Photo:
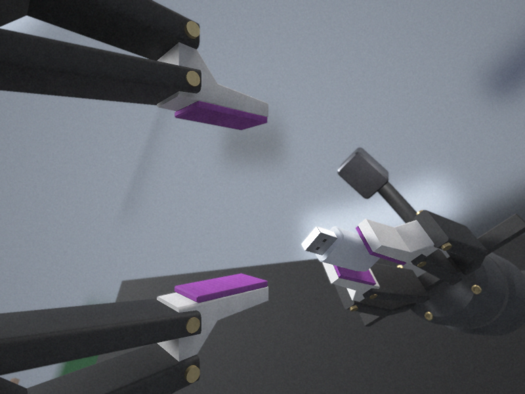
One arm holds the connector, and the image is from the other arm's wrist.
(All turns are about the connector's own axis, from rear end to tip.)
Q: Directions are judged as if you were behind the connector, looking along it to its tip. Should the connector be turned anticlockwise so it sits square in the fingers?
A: yes

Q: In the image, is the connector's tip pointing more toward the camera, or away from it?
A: toward
